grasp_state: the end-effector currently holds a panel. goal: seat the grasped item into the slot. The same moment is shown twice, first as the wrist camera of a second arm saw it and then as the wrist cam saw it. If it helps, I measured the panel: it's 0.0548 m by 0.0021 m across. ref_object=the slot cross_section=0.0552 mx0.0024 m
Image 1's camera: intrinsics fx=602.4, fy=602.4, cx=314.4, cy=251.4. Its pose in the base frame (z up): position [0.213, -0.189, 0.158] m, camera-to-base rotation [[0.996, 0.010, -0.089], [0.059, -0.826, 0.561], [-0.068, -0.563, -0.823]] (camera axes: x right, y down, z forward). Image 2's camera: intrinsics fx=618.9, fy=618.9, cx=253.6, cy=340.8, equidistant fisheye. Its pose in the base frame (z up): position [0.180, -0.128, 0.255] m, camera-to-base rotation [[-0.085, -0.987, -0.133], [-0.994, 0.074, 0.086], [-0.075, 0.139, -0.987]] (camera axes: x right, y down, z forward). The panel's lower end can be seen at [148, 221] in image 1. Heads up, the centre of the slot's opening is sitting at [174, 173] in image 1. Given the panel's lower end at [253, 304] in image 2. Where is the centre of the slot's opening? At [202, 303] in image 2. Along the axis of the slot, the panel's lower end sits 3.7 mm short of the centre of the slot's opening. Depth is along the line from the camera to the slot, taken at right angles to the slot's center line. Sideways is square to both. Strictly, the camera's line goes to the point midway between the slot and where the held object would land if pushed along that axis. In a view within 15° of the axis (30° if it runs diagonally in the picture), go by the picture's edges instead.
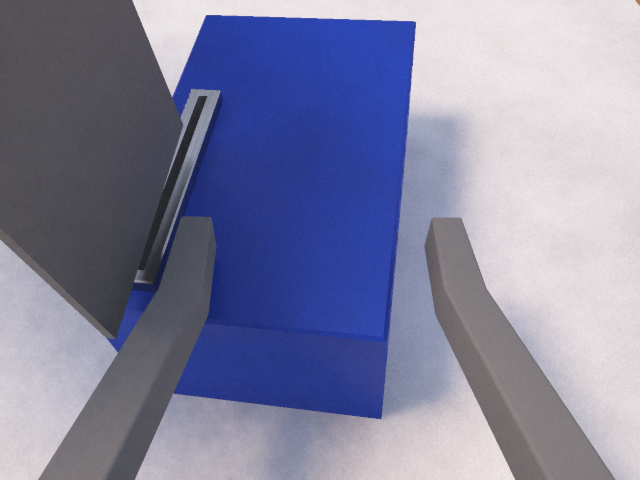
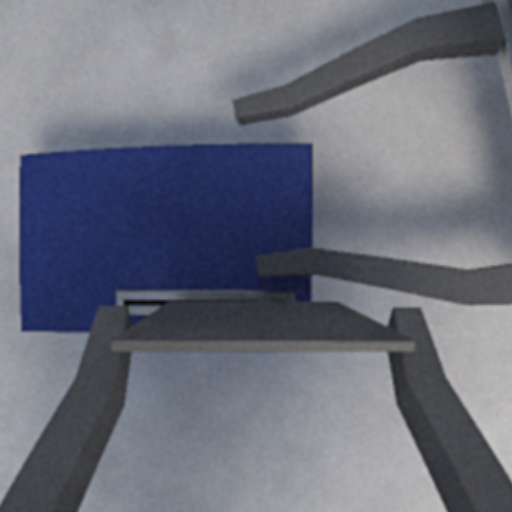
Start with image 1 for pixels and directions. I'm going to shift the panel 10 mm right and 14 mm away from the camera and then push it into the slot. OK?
No. Tilt the panel's back end 3° right and 5° away from the camera, pivoting on its tip. Then make that move, and guide it straight in.
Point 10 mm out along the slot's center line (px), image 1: [162, 144]
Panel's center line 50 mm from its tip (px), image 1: [39, 43]
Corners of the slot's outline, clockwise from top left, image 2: [123, 299], [285, 300], [285, 307], [123, 306]
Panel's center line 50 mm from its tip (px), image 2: [257, 320]
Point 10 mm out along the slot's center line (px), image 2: [198, 305]
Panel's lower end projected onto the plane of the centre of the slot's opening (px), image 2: [254, 303]
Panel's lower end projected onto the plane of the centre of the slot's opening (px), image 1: [153, 231]
